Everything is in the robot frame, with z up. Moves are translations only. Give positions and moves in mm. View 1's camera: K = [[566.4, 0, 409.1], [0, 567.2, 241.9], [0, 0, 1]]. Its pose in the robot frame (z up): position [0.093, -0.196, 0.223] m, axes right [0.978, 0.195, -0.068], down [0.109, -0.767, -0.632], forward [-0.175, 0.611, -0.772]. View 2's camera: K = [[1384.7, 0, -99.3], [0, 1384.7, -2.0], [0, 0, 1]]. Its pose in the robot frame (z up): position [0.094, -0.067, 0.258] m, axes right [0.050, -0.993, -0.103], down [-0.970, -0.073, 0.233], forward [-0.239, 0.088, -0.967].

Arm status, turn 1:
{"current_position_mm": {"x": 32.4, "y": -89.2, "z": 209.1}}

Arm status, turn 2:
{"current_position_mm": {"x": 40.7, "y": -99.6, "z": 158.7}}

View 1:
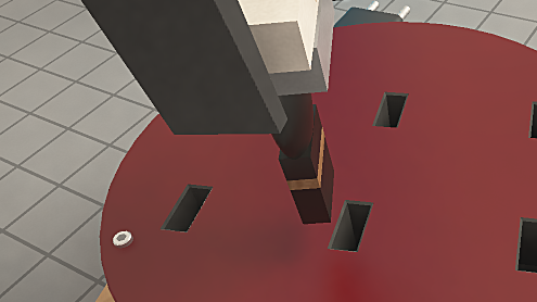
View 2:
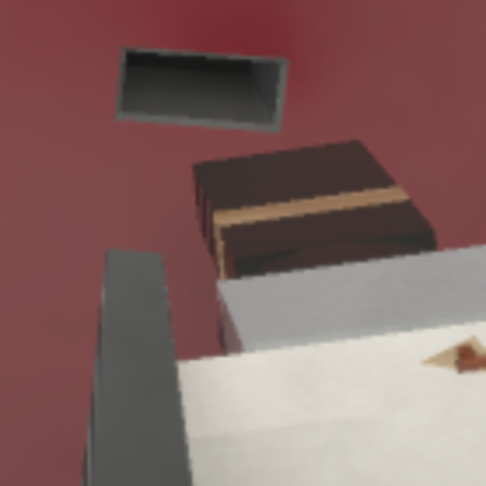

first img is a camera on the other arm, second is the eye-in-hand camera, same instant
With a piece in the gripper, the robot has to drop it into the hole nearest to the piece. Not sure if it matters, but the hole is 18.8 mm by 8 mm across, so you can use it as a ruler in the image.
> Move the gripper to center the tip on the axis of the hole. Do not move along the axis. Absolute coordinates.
{"x": 45.1, "y": -92.7, "z": 158.7}

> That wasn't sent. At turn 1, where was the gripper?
{"x": 32.4, "y": -89.2, "z": 209.1}

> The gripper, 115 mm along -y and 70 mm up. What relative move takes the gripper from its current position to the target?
{"x": 0.0, "y": -115.0, "z": 70.0}
